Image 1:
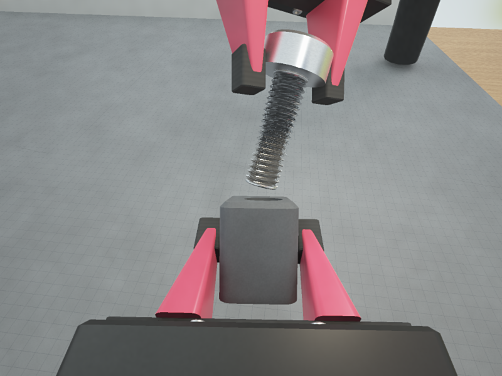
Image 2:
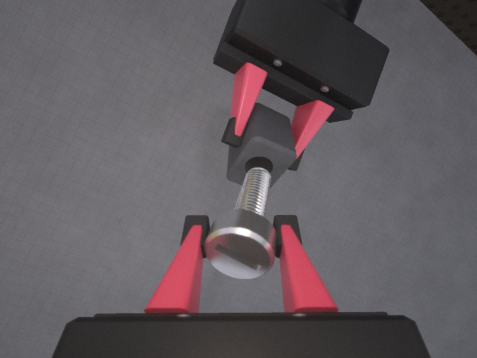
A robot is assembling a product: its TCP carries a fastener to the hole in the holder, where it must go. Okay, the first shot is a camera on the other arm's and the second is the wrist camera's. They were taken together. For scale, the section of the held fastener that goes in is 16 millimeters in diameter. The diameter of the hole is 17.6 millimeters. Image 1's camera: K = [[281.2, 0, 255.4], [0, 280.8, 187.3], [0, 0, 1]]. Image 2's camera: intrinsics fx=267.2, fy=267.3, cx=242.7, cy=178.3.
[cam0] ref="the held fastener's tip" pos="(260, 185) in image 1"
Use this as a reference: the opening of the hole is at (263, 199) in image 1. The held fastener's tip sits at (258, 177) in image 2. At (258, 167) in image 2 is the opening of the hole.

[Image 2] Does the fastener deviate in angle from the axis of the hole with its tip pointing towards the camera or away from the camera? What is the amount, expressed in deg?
away, 13 degrees
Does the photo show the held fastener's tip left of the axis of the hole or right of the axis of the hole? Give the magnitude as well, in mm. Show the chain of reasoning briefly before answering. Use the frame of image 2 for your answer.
Tip at (258, 177), hole at (258, 167)
Gap along the axis ≈ 6.3 mm
Pushed straight in, it lands at (258, 170)
Its miss has a component of 0.6 px left
Scale that way ≈ 1.6 px/mm
Offset = 0.6 / 1.6 = 0.4 mm
Answer: left, 0.4 mm
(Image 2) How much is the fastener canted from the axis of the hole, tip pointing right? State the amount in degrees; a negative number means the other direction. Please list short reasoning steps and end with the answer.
Tip at (258, 177)
50 mm back along its center line: (243, 235)
If it were straight, that would be at (261, 251)
The difference has a component of 16.5 px left
At about 2.13 px/mm, that's 16.5 / 2.13 = 7.7 mm
Its back end leans asin(7.7 / 50) = 9° that way, so its tip points right
Answer: 9
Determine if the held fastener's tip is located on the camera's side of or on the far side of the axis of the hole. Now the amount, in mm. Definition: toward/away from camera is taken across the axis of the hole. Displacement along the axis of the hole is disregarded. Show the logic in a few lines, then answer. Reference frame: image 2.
Image 2: tip at (258, 177), hole at (258, 167)
Image 1: tip at (260, 185), hole at (263, 199)
Let g be the gap along the axis, d the offset away from image 2's camera, and s the offset to the right in image 2
s ≈ -0.4 mm
In image 2 it looks 6.4 mm out along the axis: 0.68 g + 0.73 d = 6.4
In image 1 it looks 6.5 mm out along the axis: 1.0 g + 0.07 d - 0.04 s = 6.5
Solving: g = 6.3 mm, d = 2.9 mm
Answer: far side, 2.9 mm
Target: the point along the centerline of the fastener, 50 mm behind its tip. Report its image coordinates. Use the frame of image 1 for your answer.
(291, 76)
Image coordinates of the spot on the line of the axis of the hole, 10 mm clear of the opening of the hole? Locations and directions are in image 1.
(263, 177)
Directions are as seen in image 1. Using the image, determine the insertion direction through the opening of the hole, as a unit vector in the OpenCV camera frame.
[-0.01, 1.00, 0.04]
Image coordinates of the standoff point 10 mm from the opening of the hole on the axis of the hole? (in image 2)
(259, 178)
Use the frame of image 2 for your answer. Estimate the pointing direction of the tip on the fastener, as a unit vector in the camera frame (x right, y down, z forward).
[0.19, -0.53, 0.83]
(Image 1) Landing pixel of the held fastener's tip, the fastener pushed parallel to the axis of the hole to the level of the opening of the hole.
(260, 198)
